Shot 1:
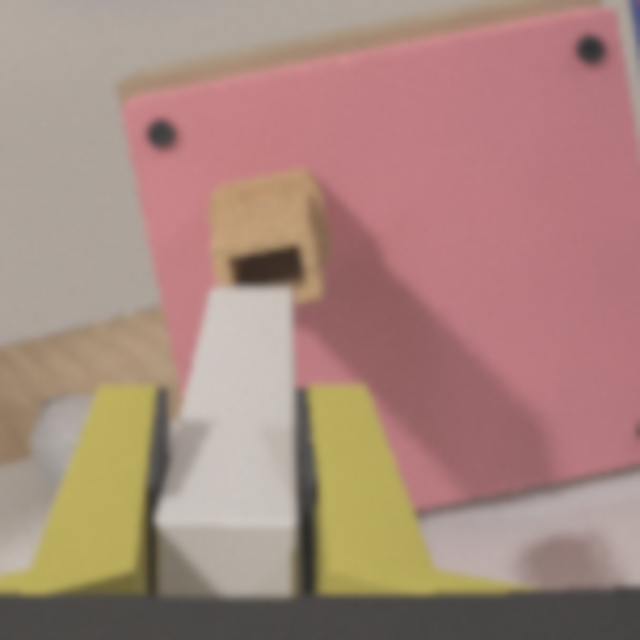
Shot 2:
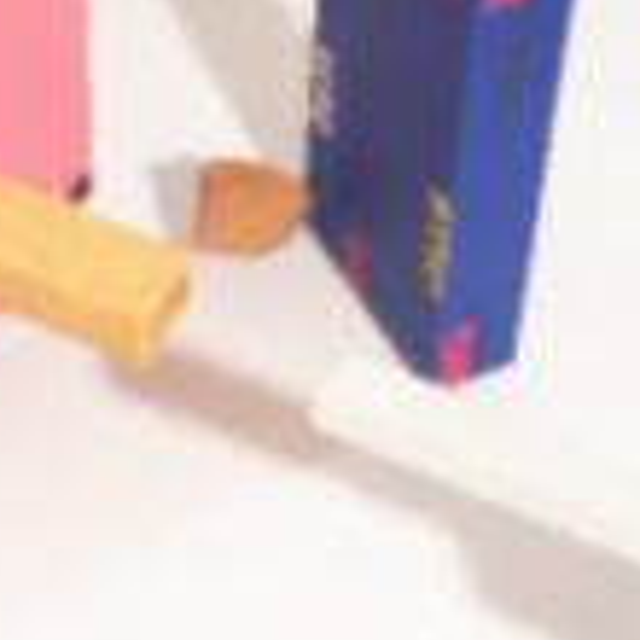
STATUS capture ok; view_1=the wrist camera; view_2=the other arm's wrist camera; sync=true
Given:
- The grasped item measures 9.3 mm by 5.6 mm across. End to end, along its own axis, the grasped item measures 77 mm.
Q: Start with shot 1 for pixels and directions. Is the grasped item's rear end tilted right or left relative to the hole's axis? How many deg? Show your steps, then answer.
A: Tip at (251, 312)
50 mm back along its center line: (238, 439)
If it were straight, that would be at (241, 437)
The difference has a component of 2.6 px left
At about 12.12 px/mm, that's 2.6 / 12.12 = 0.2 mm
Its rear end leans asin(0.2 / 50) = 0° that way
=> 0 degrees
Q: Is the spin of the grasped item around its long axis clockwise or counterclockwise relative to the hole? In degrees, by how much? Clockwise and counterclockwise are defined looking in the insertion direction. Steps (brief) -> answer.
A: Across its tip, its midline runs from (211, 312) to (292, 312)
Matched to the hole, that would run from (212, 320) to (291, 304)
So it's rolled about 12° clockwise
=> Clockwise, 12 degrees
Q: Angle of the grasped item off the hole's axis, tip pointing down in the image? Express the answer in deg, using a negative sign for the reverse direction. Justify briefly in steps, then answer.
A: Tip at (251, 312)
50 mm back along its center line: (238, 439)
If it were straight, that would be at (241, 437)
The difference has a component of 2.3 px down in the image
At about 11.56 px/mm, that's 2.3 / 11.56 = 0.2 mm
Its rear end leans asin(0.2 / 50) = 0° that way
=> 0
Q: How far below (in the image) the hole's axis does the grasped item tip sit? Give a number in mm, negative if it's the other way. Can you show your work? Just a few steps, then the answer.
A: Tip at (251, 312), hole at (267, 272)
Gap along the axis ≈ 23.1 mm
Pushed straight in, it lands at (254, 275)
Its miss has a component of 3.3 px down in the image
Scale that way ≈ 7.62 px/mm
Offset = 3.3 / 7.62 = 0.4 mm
=> 0.4
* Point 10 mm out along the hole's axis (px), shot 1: (267, 287)
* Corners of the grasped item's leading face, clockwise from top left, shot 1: (211, 288), (292, 288), (291, 336), (211, 336)
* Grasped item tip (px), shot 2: (327, 387)
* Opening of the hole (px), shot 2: (167, 310)
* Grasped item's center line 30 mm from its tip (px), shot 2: (556, 480)
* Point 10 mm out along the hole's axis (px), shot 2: (238, 338)
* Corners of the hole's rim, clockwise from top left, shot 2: (186, 269), (186, 302), (149, 351), (148, 318)
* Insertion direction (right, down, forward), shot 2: [-0.85, -0.39, 0.35]
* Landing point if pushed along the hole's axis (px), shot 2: (161, 320)
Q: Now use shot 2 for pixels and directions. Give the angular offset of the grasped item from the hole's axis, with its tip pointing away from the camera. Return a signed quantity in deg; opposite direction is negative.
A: 0
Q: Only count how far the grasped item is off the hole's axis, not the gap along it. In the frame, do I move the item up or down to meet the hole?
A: up
